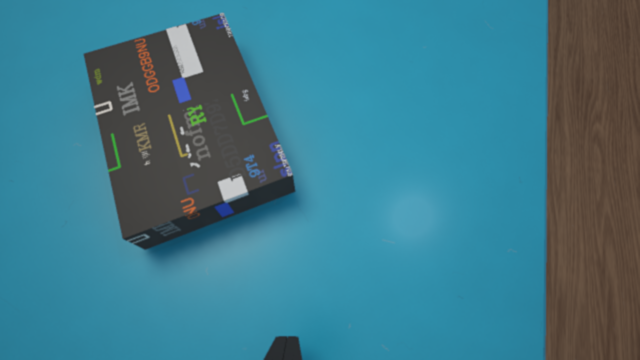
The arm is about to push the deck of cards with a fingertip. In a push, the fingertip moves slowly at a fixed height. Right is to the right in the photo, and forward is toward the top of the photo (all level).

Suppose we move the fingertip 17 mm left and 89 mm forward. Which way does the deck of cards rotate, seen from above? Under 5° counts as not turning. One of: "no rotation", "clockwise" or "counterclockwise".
counterclockwise

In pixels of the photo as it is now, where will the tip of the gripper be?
(254, 122)

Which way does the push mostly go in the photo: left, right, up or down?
up

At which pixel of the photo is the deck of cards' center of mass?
(187, 121)

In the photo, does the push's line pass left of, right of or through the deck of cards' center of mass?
Right of it

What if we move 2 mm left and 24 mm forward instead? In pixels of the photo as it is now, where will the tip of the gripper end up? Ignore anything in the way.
(284, 277)

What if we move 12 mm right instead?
(322, 350)

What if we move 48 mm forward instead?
(291, 212)
